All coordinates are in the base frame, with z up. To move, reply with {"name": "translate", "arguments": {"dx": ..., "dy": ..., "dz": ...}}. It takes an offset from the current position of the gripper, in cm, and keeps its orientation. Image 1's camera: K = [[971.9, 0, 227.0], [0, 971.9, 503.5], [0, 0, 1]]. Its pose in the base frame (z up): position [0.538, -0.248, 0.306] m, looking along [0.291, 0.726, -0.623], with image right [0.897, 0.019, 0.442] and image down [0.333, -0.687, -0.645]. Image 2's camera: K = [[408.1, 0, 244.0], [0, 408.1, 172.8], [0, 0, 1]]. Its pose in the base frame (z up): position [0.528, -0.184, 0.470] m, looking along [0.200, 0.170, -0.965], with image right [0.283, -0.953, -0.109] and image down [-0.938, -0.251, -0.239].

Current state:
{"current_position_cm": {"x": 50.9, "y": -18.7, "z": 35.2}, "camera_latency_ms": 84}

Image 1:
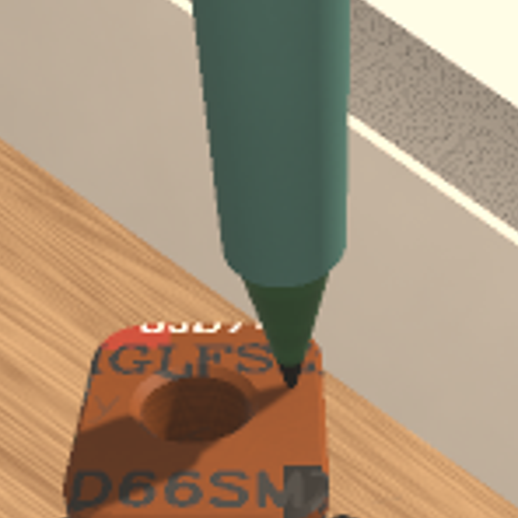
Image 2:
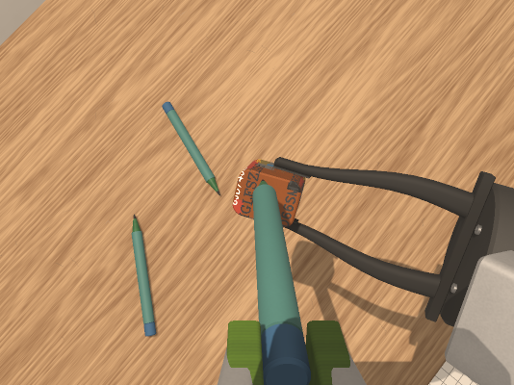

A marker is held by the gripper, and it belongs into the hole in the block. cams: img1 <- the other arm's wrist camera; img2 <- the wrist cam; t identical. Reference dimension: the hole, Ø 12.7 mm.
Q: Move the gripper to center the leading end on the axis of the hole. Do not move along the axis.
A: {"name": "translate", "arguments": {"dx": -1.0, "dy": -0.3, "dz": -0.5}}
